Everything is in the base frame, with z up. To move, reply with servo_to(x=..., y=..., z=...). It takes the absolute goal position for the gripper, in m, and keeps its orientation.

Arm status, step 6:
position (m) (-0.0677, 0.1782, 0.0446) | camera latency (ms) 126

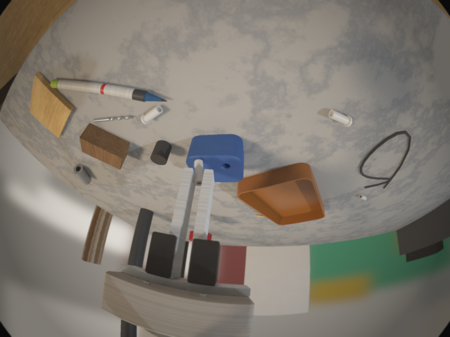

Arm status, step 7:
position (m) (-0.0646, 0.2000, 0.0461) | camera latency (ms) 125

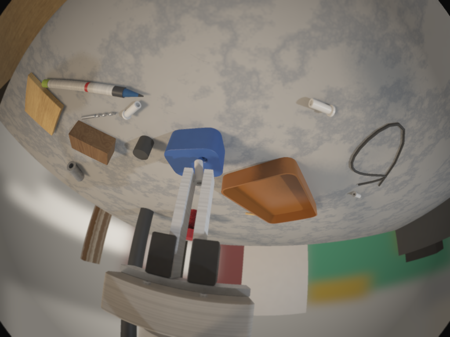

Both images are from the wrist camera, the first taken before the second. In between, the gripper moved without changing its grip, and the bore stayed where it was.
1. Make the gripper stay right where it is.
servo_to(x=-0.0646, y=0.2000, z=0.0461)
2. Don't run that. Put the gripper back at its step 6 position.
servo_to(x=-0.0677, y=0.1782, z=0.0446)
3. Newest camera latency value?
125 ms
